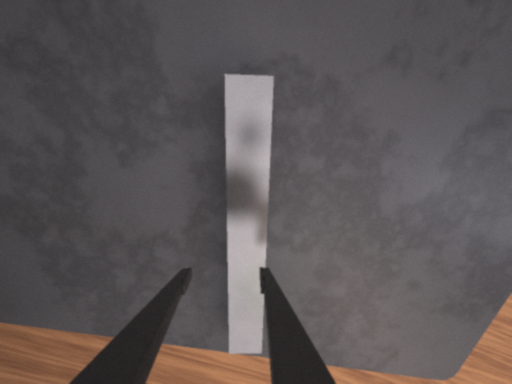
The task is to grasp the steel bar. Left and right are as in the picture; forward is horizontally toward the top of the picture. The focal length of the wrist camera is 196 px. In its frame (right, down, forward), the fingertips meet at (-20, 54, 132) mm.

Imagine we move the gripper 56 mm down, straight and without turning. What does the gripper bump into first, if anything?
The steel bar
